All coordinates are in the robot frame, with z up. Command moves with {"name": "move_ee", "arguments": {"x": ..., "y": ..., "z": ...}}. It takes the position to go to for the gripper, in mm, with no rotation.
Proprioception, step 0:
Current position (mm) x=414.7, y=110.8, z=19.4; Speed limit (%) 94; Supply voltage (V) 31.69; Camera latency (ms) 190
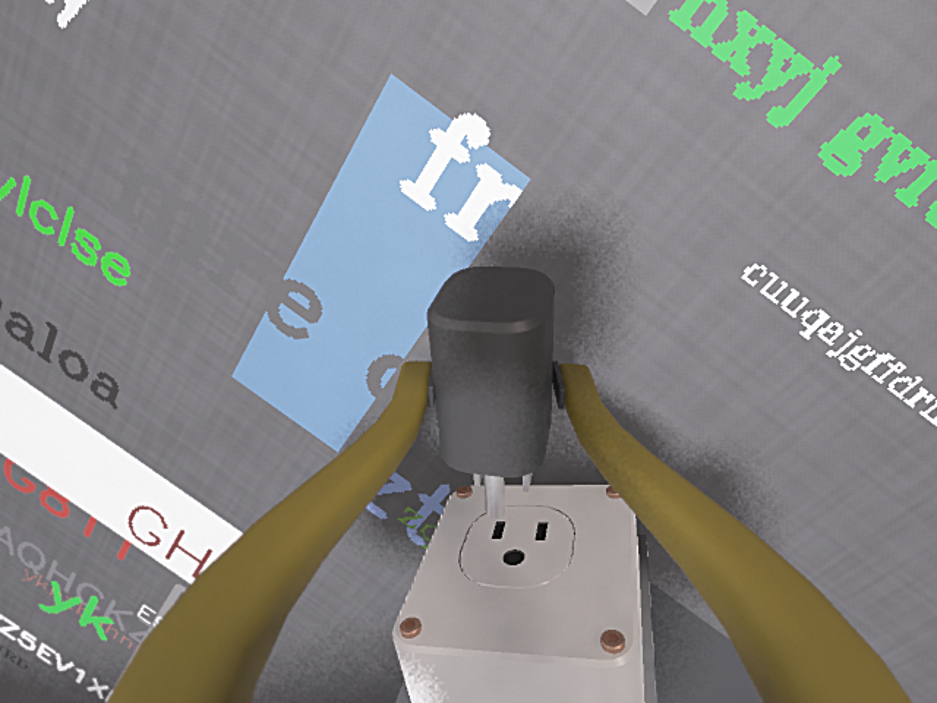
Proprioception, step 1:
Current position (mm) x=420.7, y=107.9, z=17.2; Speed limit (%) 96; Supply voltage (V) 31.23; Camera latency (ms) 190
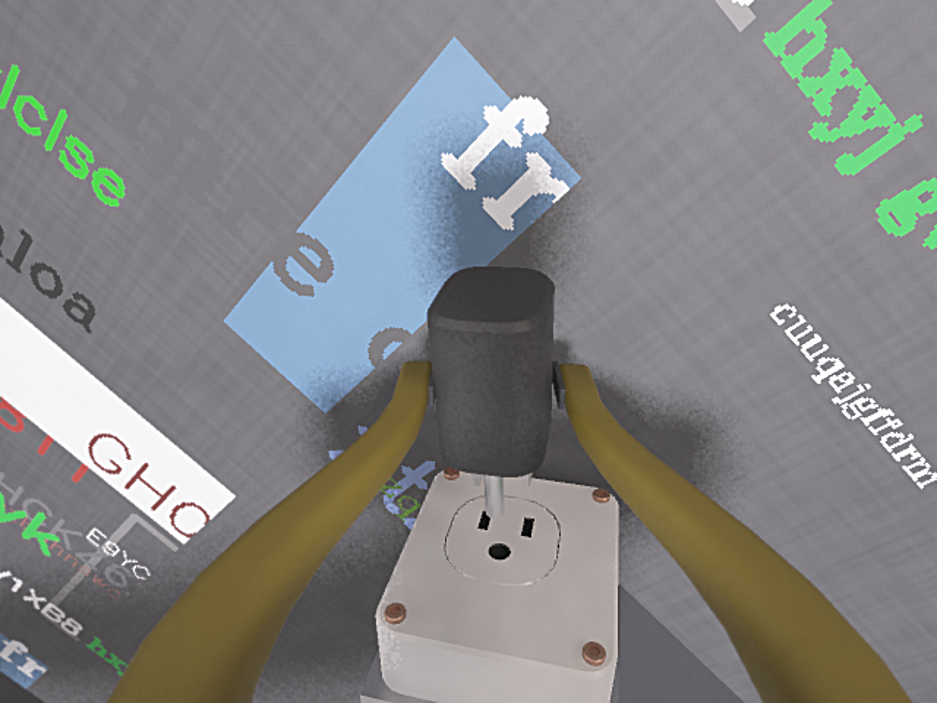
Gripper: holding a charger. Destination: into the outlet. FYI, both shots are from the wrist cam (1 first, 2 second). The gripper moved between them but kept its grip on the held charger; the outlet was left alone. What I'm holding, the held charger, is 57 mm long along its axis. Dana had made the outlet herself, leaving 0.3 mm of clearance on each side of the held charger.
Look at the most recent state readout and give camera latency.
190 ms
